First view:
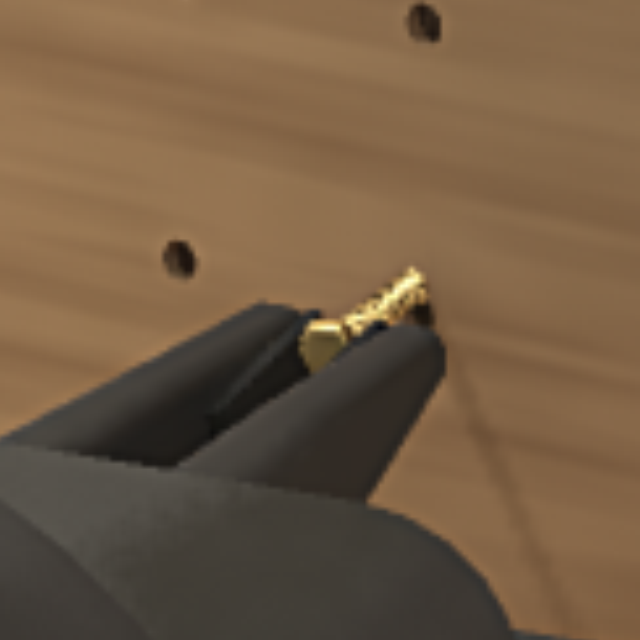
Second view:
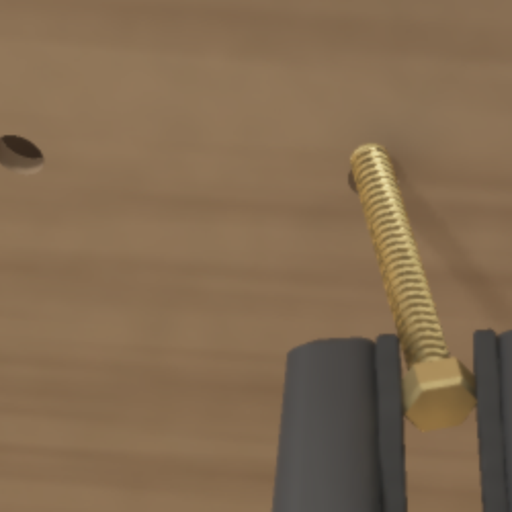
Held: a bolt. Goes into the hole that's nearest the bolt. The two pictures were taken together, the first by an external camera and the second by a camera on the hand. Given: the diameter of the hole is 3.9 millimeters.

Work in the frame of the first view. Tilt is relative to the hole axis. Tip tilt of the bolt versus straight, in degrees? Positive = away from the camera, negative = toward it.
+17°

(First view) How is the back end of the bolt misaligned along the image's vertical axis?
Tilted down

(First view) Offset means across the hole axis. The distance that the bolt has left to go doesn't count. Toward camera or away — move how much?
1 mm away from the camera.

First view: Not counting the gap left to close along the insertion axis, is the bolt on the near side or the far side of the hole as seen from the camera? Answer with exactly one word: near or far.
near

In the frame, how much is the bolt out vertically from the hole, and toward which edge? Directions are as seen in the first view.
3 mm, toward the top edge

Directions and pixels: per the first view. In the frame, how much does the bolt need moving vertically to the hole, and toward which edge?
3 mm, toward the bottom edge

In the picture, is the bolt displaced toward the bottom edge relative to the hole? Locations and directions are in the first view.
No
